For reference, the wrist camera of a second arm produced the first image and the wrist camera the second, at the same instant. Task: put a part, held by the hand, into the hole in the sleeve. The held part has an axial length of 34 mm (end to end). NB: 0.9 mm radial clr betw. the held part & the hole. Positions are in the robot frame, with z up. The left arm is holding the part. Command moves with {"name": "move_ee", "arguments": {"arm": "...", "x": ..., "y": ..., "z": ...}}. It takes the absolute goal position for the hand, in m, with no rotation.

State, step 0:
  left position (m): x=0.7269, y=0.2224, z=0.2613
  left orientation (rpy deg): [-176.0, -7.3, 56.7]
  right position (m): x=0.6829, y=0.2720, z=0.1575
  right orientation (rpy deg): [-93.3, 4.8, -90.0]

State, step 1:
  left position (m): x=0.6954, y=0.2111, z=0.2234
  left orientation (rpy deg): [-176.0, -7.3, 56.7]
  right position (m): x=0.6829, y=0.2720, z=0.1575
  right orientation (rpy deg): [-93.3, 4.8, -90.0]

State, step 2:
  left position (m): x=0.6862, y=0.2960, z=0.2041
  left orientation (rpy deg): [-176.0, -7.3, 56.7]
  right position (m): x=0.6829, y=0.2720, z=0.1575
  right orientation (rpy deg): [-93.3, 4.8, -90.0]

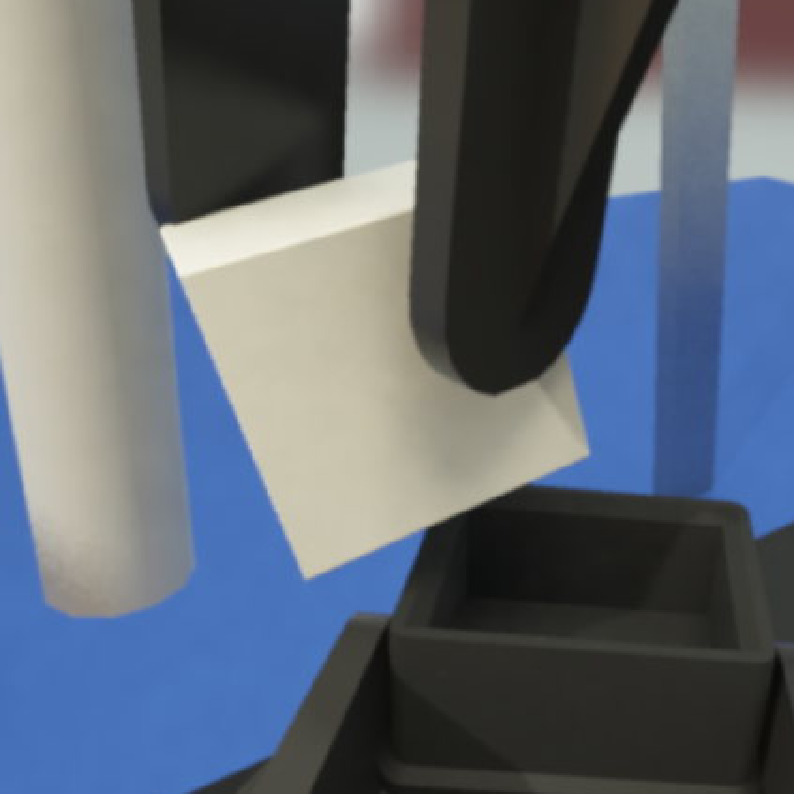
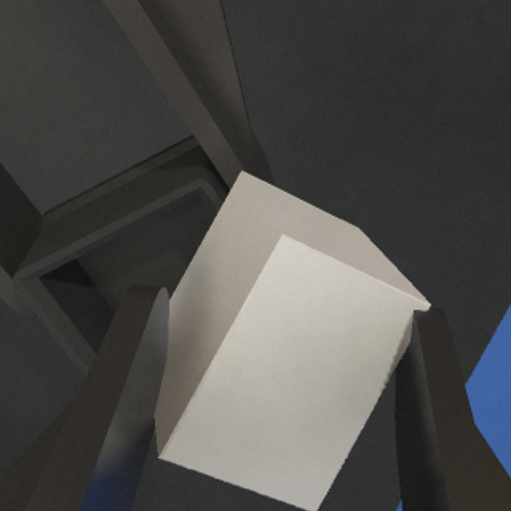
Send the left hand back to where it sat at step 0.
{"name": "move_ee", "arguments": {"arm": "left", "x": 0.7269, "y": 0.2224, "z": 0.2613}}
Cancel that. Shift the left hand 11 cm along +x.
{"name": "move_ee", "arguments": {"arm": "left", "x": 0.7962, "y": 0.2960, "z": 0.2041}}
